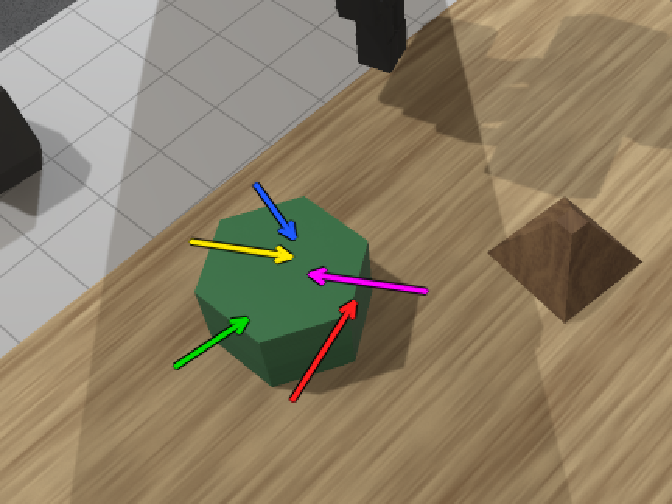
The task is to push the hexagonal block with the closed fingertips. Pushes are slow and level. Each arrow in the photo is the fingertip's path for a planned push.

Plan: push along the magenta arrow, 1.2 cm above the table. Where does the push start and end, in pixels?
From [425, 291] to [310, 274]

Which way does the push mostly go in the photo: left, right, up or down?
left

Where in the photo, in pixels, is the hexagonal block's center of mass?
[288, 291]

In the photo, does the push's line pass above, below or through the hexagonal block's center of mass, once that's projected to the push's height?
Above it

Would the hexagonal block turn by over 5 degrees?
Yes
